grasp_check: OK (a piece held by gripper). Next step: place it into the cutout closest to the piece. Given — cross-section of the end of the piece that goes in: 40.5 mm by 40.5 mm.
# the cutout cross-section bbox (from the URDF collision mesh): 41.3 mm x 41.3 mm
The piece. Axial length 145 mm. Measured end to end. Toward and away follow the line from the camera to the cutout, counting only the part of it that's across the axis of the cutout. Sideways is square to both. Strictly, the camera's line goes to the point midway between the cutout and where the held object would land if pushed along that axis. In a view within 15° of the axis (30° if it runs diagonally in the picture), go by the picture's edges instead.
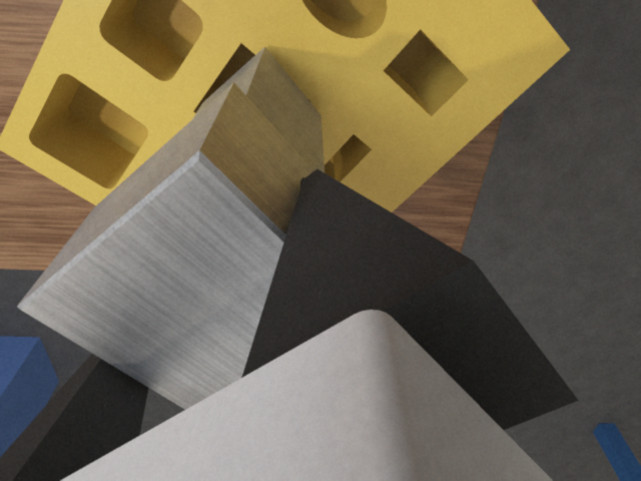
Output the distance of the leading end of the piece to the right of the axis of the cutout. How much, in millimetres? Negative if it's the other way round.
5.2

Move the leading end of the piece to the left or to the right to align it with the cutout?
left

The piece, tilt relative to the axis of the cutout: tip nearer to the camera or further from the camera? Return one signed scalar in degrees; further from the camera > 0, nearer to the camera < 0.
0

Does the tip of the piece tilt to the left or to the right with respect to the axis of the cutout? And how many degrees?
0°

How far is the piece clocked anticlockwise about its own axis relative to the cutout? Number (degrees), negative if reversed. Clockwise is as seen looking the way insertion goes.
-11
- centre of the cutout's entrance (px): (251, 106)
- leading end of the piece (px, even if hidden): (262, 108)
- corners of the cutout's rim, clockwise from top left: (241, 42), (311, 101), (261, 161), (193, 111)
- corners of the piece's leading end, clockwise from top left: (206, 102), (265, 49), (317, 114), (260, 159)
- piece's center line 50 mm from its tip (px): (251, 149)
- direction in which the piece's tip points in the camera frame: [-0.02, -0.57, 0.82]
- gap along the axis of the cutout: 1.7 mm
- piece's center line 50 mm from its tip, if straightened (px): (251, 150)
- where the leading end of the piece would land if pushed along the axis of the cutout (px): (263, 107)
